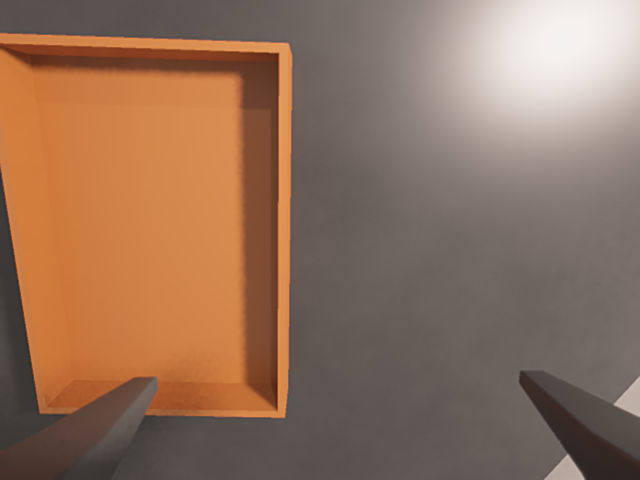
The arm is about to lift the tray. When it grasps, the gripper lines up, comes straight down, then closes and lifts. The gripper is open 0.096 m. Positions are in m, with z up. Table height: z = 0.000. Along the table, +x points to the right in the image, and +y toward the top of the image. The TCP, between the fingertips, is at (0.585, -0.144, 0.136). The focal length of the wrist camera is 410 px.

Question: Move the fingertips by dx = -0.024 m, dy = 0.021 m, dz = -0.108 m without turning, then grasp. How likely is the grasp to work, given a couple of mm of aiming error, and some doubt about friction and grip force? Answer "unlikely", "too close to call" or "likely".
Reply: too close to call

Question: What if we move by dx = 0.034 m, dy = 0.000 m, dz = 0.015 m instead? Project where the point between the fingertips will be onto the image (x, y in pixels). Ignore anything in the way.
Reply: (491, 416)

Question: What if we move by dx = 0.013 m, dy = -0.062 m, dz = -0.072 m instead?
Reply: (356, 408)
